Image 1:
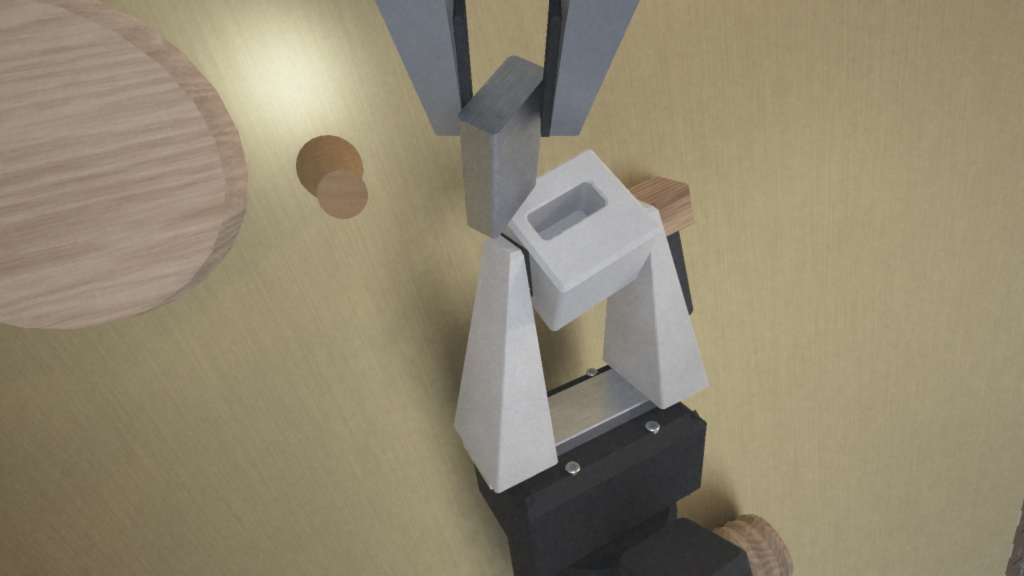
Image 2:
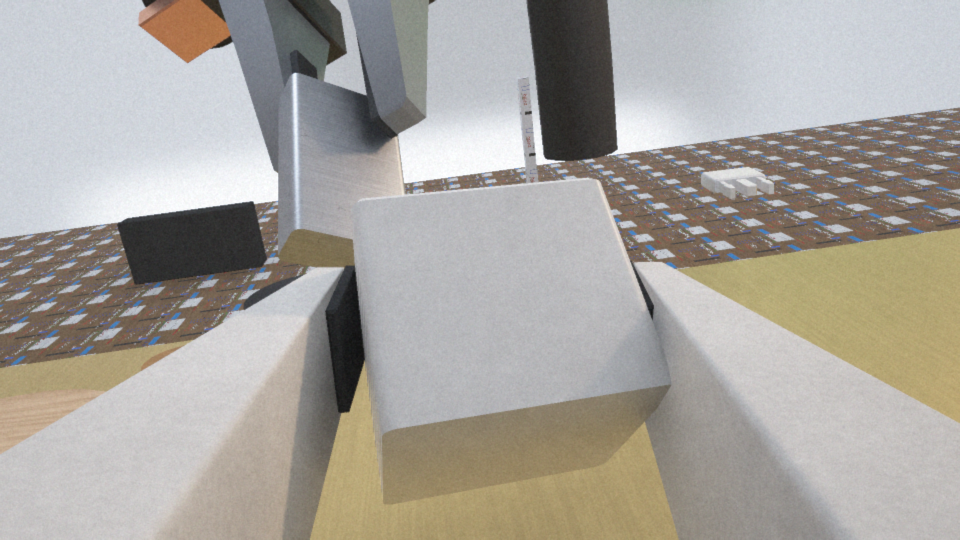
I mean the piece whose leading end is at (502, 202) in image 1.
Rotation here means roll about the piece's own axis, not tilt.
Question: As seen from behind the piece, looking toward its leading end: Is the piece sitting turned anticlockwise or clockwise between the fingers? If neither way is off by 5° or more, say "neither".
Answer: clockwise
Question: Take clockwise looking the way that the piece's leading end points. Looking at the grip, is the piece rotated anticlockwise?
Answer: no
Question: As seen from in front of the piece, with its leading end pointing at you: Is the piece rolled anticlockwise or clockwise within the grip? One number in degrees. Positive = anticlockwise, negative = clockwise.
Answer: 30.9
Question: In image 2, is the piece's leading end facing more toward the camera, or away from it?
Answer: toward
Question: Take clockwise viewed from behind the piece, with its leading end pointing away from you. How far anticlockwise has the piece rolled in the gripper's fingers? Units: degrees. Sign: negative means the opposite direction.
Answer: -30.9
